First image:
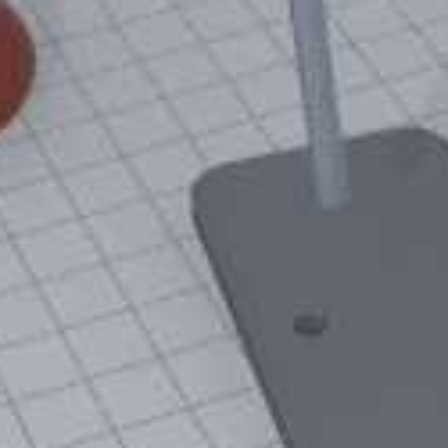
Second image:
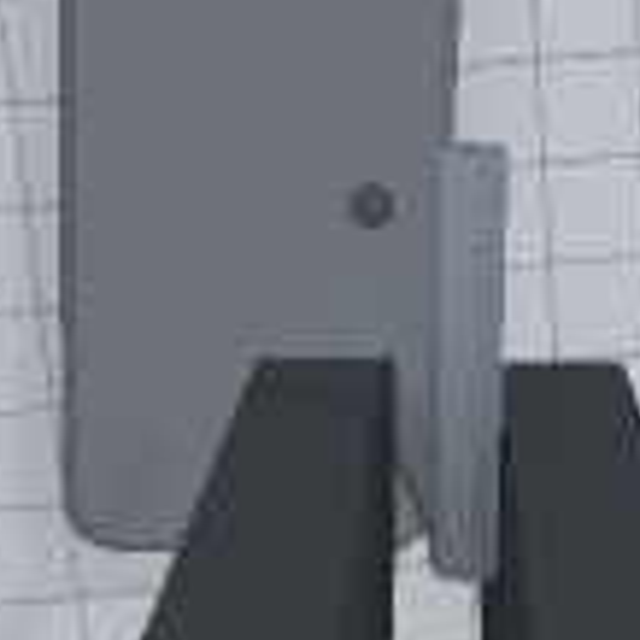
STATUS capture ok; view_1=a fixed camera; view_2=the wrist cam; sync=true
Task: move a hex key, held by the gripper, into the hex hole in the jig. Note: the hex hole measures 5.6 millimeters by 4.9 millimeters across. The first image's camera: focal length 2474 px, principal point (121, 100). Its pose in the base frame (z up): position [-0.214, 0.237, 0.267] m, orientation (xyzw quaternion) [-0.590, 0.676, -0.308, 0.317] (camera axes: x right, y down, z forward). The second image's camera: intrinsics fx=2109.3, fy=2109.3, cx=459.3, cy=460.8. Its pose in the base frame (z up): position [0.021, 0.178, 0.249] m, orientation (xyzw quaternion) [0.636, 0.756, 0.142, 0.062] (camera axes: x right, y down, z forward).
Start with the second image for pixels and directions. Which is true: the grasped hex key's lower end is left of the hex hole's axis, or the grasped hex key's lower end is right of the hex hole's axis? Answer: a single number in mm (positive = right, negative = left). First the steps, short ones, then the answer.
Tip at (335, 265), hex hole at (370, 207)
Gap along the axis ≈ 21.7 mm
Pushed straight in, it lands at (329, 227)
Its miss has a component of 41.5 px left
Scale that way ≈ 8.64 px/mm
Offset = 41.5 / 8.64 = 4.8 mm
=> -4.8

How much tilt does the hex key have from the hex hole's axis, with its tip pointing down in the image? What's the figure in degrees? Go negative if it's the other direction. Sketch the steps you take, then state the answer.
Tip at (335, 265)
50 mm back along its center line: (403, 410)
If it were straight, that would be at (353, 388)
The difference has a component of 23.2 px down in the image
At about 11.51 px/mm, that's 23.2 / 11.51 = 2.0 mm
Its back end leans asin(2.0 / 50) = 2° that way, so its tip points up in the image
=> -2

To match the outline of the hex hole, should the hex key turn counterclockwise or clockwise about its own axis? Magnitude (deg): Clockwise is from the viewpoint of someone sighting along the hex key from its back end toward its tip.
Can't tell exactly from this view: probably between 11° clockwise and 21° counterclockwise. A closer look or another angle would help.

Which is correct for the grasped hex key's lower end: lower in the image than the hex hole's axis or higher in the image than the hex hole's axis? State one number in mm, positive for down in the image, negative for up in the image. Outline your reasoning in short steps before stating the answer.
Tip at (335, 265), hex hole at (370, 207)
Gap along the axis ≈ 21.7 mm
Pushed straight in, it lands at (329, 227)
Its miss has a component of 19.4 px down in the image
Scale that way ≈ 8.54 px/mm
Offset = 19.4 / 8.54 = 2.3 mm
=> 2.3

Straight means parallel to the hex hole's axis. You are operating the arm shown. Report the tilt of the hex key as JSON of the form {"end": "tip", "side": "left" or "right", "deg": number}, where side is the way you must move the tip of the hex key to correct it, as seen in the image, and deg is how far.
{"end": "tip", "side": "right", "deg": 5}

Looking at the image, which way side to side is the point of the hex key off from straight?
Left
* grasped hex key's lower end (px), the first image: (333, 199)
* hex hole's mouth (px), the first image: (310, 323)
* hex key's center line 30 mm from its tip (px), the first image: (310, 36)
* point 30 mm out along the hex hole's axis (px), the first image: (306, 172)
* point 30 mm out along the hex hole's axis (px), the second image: (384, 259)
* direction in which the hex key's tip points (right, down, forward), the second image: [-0.17, -0.33, 0.93]
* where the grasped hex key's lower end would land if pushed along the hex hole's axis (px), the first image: (335, 306)
